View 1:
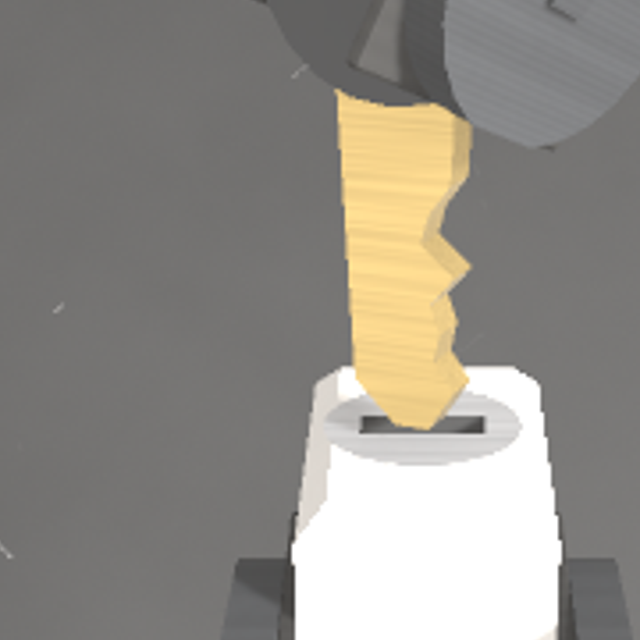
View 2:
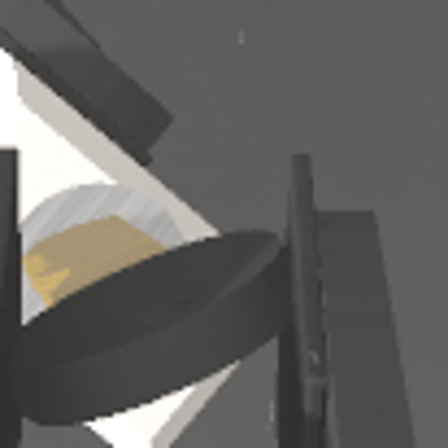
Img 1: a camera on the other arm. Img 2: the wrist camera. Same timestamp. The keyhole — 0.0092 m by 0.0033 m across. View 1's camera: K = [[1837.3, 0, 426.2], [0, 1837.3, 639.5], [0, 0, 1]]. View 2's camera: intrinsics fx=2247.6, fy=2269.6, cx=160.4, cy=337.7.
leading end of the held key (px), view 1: (420, 420)
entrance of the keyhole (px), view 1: (422, 424)
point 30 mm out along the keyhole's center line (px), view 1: (422, 2)
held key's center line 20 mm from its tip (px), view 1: (407, 138)
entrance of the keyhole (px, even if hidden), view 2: (97, 280)
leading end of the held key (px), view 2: (62, 250)
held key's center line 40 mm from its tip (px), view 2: (181, 350)
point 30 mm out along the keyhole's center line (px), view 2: (169, 366)
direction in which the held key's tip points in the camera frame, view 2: [-0.21, -0.18, 0.96]
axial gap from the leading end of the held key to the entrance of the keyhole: 2.1 mm
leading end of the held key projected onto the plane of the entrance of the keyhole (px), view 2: (59, 245)
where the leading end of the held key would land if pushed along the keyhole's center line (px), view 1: (420, 446)

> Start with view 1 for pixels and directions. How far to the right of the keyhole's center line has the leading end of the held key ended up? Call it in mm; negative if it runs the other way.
-0.2

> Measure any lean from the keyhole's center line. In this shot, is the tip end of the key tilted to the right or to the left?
It's tilted to the right.

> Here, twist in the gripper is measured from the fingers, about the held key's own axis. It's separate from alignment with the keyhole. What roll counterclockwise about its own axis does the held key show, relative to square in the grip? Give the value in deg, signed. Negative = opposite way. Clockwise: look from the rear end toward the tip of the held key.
+24.3

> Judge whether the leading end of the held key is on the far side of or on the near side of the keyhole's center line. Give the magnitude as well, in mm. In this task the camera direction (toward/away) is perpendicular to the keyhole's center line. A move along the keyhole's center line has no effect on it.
near side, 4.0 mm

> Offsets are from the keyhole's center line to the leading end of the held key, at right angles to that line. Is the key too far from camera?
No

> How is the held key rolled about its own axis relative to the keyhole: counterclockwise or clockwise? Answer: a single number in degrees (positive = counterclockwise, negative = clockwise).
-26.5

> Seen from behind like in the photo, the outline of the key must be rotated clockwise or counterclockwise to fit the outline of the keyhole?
counterclockwise

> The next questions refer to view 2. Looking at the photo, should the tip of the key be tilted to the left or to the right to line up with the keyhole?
To the right.
